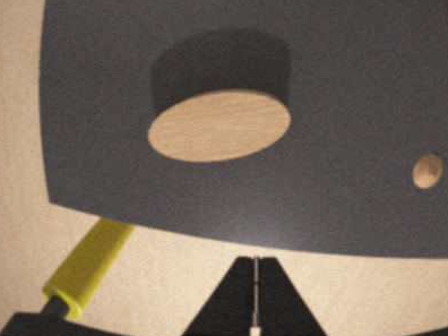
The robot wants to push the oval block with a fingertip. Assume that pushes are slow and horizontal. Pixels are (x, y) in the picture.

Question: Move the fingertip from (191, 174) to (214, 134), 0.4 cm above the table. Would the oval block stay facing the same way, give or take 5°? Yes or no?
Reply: Yes
